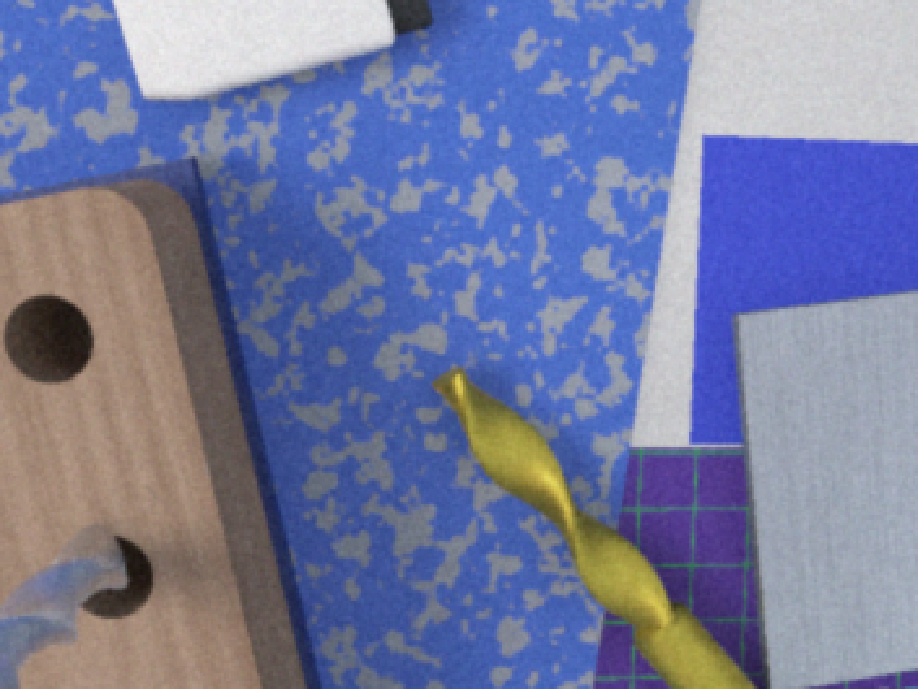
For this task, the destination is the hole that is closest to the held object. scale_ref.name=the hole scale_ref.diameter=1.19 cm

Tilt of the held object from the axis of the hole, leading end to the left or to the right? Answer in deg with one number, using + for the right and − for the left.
0
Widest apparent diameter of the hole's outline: 88 px
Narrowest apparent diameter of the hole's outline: 83 px

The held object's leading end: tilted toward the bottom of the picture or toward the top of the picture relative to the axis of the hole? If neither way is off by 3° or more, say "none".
none
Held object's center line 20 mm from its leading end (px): (64, 596)

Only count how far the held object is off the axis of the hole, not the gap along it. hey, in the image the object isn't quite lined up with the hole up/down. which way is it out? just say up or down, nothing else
up
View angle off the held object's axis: 21°
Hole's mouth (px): (110, 577)
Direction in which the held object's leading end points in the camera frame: [0.00, -0.19, 0.98]
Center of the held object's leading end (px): (106, 555)
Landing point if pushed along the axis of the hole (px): (108, 552)
